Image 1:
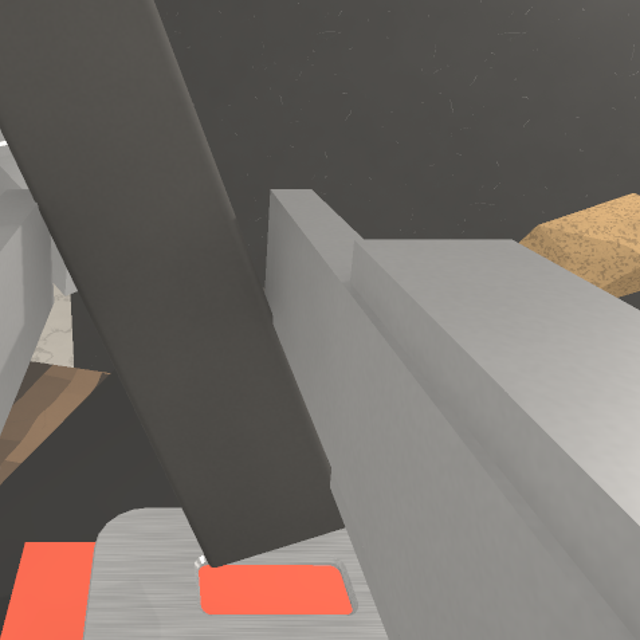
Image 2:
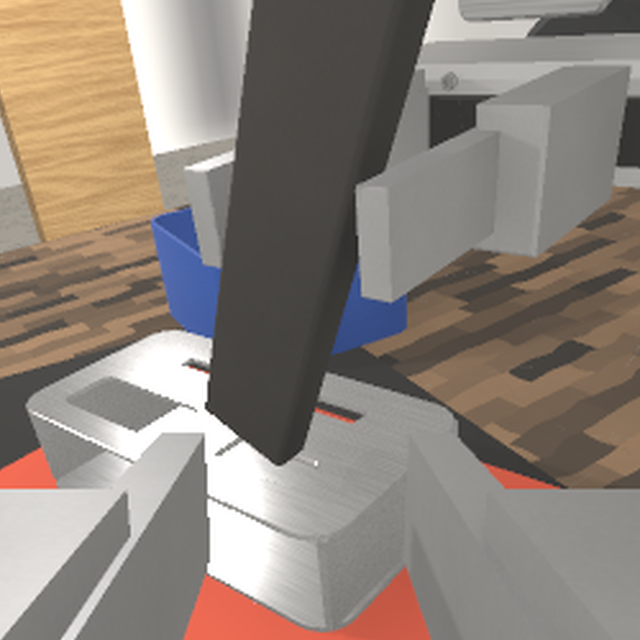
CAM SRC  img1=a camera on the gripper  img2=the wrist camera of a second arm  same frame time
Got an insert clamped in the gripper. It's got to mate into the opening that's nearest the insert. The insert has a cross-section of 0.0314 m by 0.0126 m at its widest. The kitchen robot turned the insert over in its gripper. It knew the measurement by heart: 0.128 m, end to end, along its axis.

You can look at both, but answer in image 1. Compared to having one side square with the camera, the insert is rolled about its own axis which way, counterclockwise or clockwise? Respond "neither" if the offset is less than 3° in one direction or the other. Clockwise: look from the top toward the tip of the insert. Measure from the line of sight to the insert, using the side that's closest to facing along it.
clockwise

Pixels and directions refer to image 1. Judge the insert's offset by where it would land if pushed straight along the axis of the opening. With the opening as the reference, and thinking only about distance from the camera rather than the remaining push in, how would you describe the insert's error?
Further from the camera than the target

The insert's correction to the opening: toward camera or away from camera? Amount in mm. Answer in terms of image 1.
Toward camera, 2.7 mm.

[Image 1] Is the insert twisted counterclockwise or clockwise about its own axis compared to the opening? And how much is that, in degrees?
0.1° counterclockwise

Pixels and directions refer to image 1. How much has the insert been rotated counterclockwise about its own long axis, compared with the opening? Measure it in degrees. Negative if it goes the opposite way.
+0.1

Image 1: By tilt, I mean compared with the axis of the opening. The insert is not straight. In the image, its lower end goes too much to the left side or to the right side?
right

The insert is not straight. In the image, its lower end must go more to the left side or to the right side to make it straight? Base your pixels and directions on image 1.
left

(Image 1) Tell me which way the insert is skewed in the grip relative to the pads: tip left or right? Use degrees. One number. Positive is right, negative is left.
+21.9

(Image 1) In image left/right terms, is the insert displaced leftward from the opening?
Yes

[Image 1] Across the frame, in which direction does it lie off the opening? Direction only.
left
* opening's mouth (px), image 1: [273, 583]
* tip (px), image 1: [274, 525]
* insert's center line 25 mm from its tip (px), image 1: [235, 434]
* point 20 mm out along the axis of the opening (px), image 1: [279, 511]
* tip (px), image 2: [254, 427]
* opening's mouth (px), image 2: [265, 459]
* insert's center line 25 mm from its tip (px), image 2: [266, 365]
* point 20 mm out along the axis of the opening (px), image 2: [257, 404]
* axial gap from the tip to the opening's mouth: 13.5 mm
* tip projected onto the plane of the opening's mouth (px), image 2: [259, 464]
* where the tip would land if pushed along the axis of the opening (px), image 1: [270, 572]

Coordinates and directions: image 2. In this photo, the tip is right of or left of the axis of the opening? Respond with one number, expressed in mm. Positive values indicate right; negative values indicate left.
-2.0

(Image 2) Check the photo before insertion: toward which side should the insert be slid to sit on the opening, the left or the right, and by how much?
The right, 2.0 mm

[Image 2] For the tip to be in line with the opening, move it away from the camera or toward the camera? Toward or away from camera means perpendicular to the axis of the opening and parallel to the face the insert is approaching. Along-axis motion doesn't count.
away

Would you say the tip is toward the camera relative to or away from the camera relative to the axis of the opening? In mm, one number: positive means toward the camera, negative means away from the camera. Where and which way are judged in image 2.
+2.0
